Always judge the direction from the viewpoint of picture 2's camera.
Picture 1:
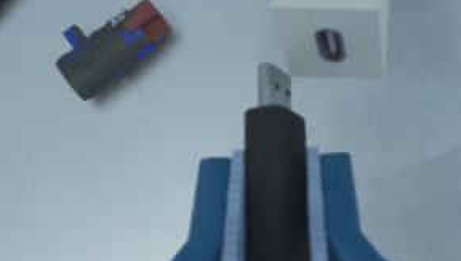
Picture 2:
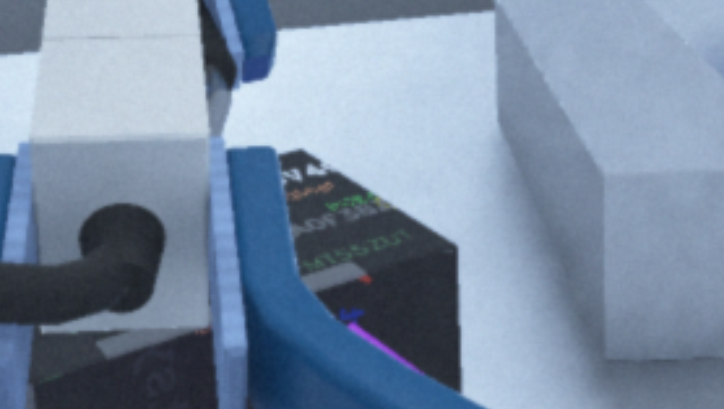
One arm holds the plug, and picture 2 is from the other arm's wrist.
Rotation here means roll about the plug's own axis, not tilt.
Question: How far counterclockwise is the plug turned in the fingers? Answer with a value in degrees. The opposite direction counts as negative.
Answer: -24.8
